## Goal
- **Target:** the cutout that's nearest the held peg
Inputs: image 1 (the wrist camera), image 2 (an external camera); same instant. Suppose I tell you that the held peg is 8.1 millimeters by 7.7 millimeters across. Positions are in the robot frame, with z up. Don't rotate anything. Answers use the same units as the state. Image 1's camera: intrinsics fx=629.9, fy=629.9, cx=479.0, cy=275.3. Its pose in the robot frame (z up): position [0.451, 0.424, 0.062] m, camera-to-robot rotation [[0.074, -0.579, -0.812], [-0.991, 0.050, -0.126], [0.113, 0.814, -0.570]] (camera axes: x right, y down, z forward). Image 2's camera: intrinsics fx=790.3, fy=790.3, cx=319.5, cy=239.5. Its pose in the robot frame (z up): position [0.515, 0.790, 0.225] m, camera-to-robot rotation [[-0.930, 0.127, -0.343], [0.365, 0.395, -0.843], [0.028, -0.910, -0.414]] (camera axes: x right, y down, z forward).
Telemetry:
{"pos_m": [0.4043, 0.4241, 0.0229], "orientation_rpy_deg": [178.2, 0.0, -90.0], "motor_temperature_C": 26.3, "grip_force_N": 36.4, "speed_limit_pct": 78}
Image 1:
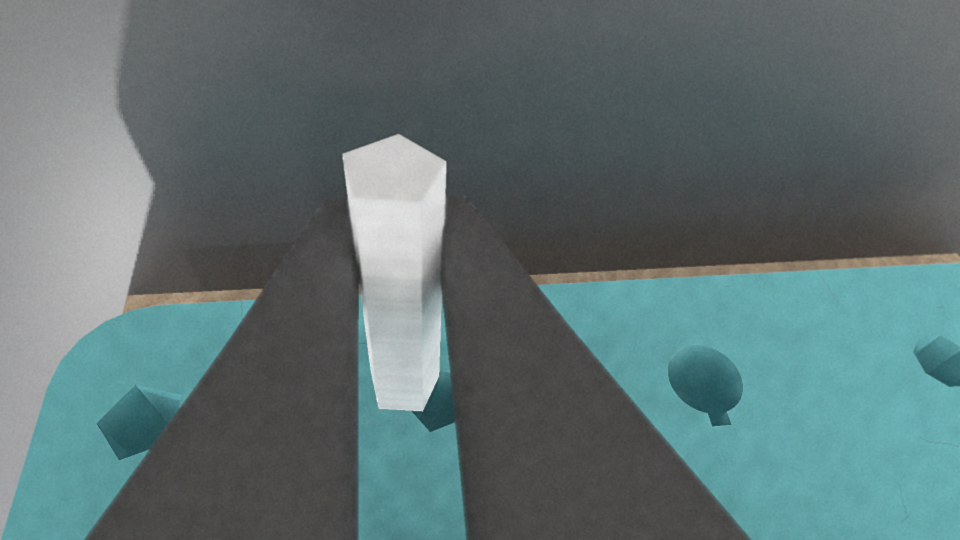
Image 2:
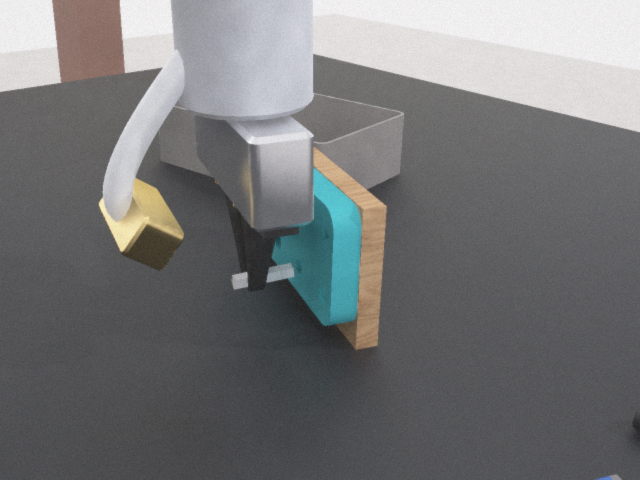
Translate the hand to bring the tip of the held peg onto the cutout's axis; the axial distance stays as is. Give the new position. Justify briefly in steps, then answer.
Now at [0.4043, 0.4241, 0.0229]
Move by [0.0000, -0.0043, -0.0003]
x: 0.4043 + 0.0000 = 0.4043
y: 0.4241 - 0.0043 = 0.4198
z: 0.0229 - 0.0003 = 0.0226
=> [0.4043, 0.4198, 0.0226]
